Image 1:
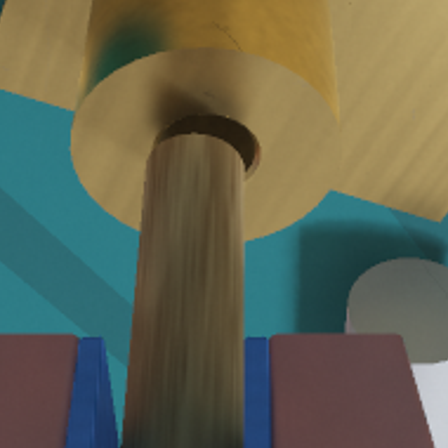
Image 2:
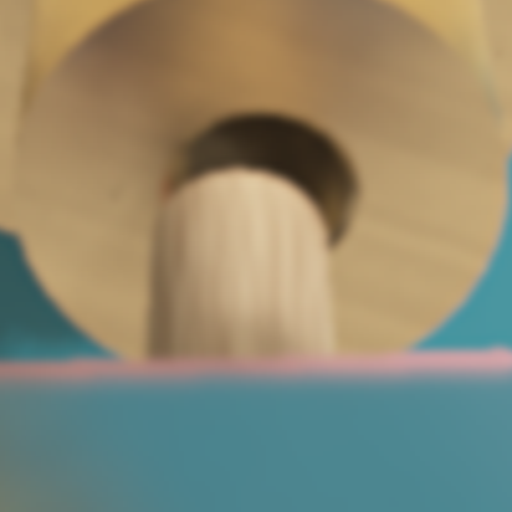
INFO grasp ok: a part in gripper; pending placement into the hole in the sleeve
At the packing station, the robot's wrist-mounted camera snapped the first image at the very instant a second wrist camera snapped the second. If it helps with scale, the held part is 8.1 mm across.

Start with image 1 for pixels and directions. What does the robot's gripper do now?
Shift the part 0.9 mm to the right and 1.1 mm away from the viewer. Then push it straight in.
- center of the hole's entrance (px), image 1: [206, 154]
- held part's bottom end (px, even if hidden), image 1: [195, 159]
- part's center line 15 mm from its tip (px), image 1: [189, 302]
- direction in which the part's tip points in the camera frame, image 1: [0.00, -0.70, 0.72]
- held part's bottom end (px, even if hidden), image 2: [237, 233]
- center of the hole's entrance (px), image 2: [260, 195]
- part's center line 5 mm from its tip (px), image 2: [238, 296]
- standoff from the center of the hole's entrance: 1.9 mm
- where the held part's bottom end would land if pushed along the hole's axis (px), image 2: [236, 210]
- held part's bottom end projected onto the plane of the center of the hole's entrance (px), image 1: [196, 144]
